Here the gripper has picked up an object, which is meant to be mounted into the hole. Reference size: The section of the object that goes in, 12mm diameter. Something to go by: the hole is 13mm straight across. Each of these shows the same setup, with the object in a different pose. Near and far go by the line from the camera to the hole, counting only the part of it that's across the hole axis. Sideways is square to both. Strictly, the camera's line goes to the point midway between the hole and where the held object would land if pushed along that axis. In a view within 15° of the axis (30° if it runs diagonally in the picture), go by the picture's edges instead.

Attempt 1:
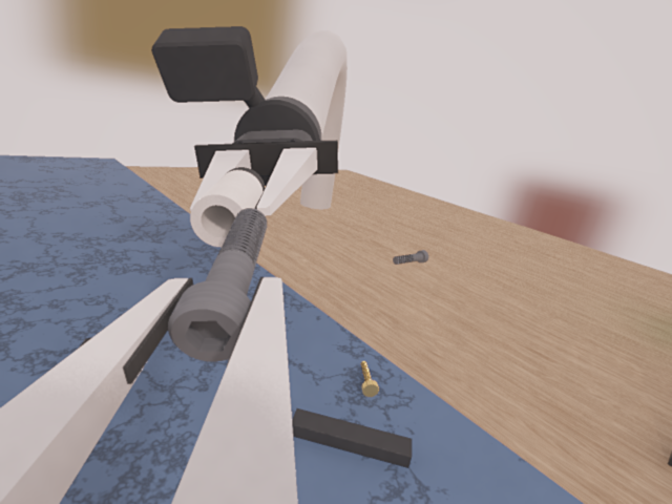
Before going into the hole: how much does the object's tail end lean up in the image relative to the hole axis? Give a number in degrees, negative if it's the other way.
-5
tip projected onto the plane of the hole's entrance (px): (252,220)
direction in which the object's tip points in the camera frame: [-0.02, -0.51, 0.86]

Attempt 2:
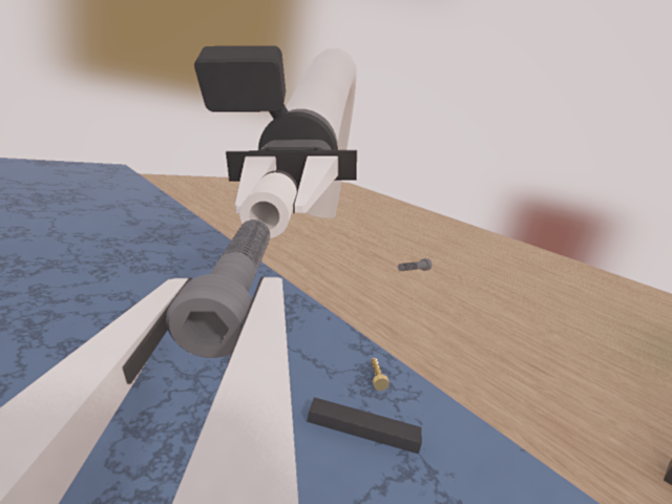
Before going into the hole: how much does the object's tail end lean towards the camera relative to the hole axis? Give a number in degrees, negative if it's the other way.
0
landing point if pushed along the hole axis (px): (264,215)
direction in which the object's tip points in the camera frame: [-0.01, -0.40, 0.91]

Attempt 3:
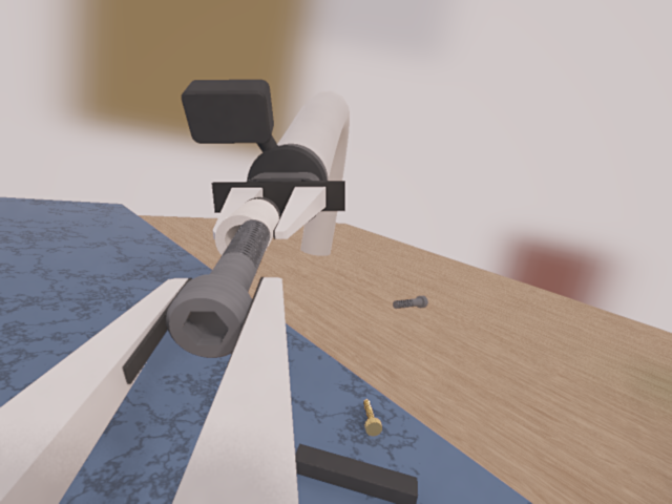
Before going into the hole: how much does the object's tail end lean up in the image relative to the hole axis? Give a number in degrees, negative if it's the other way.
-6
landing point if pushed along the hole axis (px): (259,227)
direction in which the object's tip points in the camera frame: [-0.01, -0.40, 0.91]

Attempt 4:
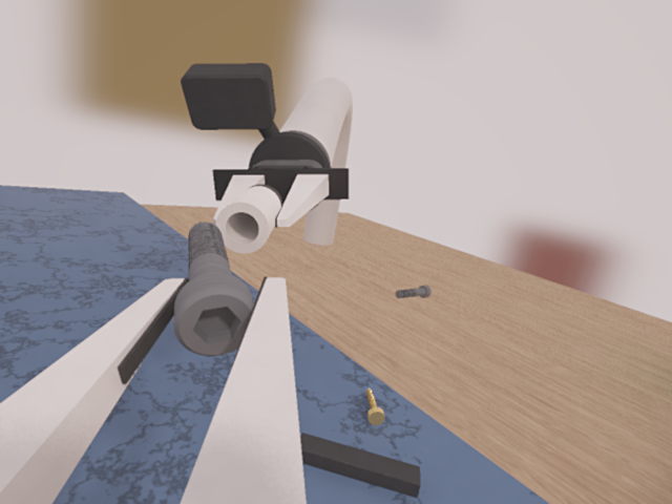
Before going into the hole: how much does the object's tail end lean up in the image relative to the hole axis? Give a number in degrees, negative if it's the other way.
-4
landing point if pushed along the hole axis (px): (212,229)
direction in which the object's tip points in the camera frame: [-0.34, -0.38, 0.86]

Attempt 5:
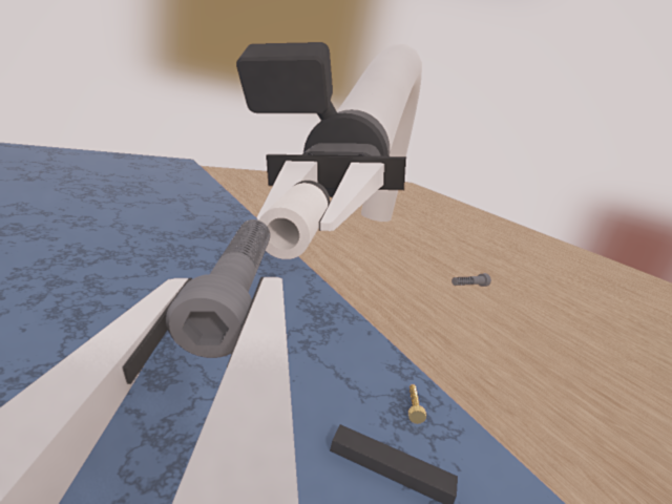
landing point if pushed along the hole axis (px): (257,231)
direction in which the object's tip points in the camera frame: [-0.01, -0.40, 0.91]

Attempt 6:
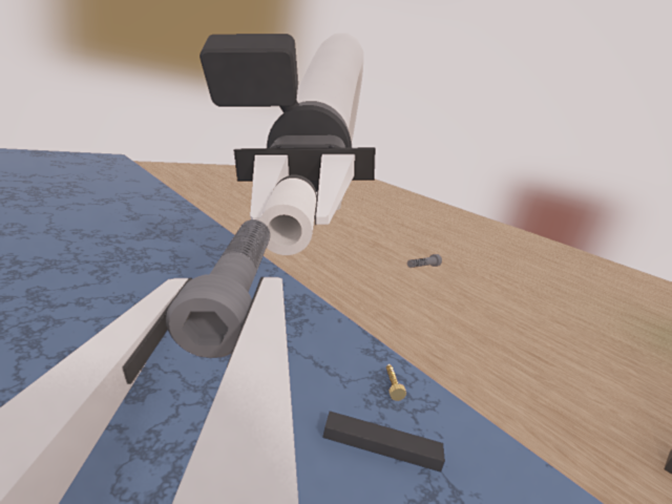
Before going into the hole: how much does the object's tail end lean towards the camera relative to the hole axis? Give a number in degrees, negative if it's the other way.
2
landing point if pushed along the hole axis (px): (256,231)
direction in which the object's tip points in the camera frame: [-0.01, -0.40, 0.91]
